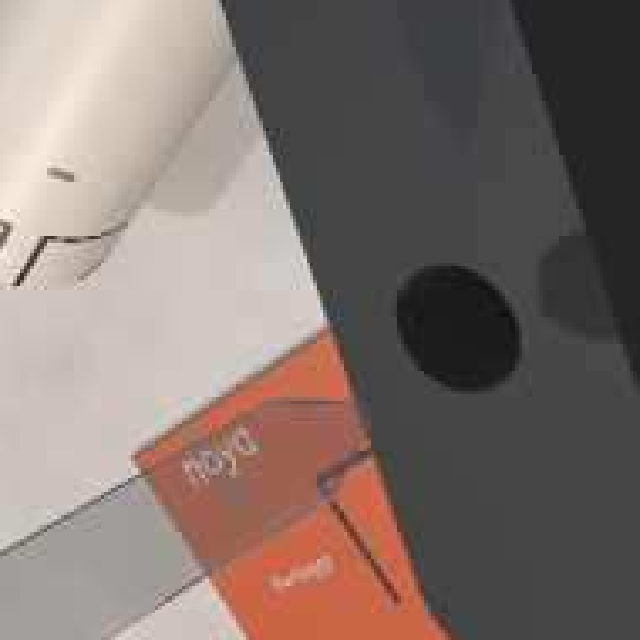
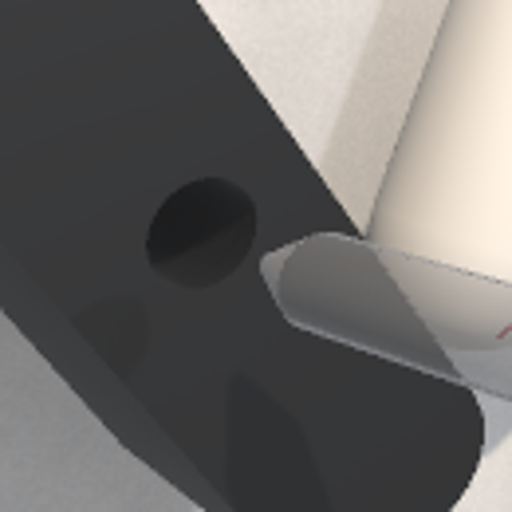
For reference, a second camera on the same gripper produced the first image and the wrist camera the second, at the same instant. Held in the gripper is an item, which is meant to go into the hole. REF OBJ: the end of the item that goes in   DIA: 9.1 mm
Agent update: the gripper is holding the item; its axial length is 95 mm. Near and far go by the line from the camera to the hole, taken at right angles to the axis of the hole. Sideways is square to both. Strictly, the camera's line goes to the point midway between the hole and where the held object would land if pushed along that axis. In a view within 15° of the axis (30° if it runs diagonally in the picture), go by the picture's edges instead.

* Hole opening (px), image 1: [456, 328]
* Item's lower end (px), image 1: [361, 413]
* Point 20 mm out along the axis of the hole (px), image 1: [324, 414]
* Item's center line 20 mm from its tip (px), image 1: [190, 514]
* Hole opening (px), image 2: [203, 233]
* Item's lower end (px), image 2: [270, 264]
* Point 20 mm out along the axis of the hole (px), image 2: [300, 287]
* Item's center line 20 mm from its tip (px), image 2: [398, 305]
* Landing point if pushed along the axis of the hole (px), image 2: [194, 223]
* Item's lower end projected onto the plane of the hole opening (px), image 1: [463, 345]

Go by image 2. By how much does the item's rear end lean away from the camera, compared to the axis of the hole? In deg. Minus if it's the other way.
2

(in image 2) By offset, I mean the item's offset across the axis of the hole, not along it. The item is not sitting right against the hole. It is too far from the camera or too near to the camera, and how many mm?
Too near to the camera, by 1.5 mm.

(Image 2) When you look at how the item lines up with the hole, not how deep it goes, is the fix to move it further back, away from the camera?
Yes

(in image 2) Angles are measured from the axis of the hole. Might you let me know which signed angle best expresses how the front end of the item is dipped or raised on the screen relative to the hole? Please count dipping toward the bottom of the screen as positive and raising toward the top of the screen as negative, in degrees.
+6°
